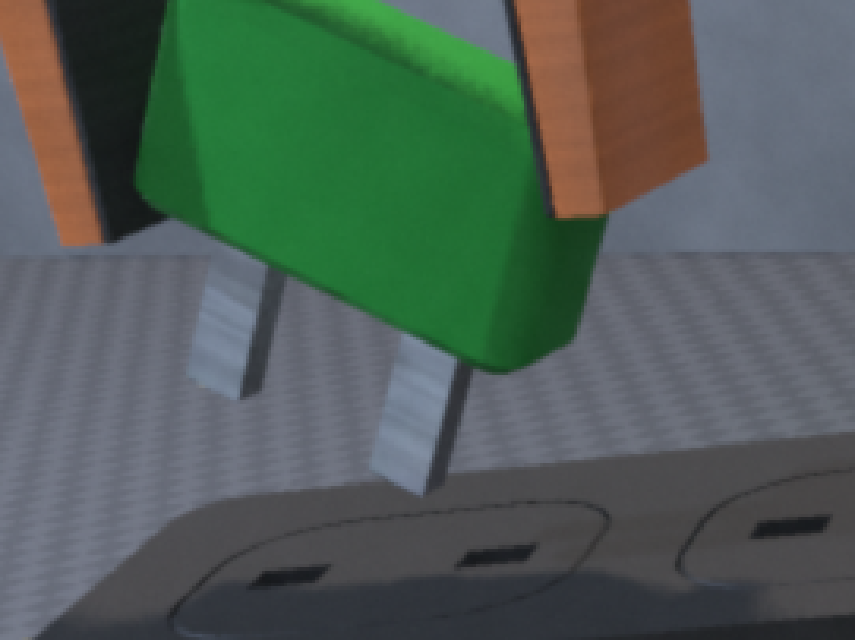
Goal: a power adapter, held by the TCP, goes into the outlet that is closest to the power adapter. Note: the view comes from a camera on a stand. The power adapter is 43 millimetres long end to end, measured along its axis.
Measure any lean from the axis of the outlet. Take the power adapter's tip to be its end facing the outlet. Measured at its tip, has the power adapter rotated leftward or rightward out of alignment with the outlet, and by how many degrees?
Leftward, 22°
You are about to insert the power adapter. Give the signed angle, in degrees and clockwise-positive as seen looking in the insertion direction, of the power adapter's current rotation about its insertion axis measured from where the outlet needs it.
+15°
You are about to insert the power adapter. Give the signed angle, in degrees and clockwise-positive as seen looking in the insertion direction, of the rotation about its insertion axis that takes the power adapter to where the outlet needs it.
-15°
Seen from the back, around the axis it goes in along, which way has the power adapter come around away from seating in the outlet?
Clockwise
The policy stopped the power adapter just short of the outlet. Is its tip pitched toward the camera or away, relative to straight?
Its tip is pitched away from the camera.
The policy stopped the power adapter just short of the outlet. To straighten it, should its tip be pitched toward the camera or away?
Its tip should be pitched toward the camera.
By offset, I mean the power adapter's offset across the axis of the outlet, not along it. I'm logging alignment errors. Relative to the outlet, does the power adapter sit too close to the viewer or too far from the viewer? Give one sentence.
It sits too far from the viewer.
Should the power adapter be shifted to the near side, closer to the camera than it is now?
Yes
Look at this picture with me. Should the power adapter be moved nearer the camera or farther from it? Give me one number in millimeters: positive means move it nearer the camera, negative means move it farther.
+2.0 mm
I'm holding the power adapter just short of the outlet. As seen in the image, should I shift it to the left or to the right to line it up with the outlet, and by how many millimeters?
To the right, 4.7 mm
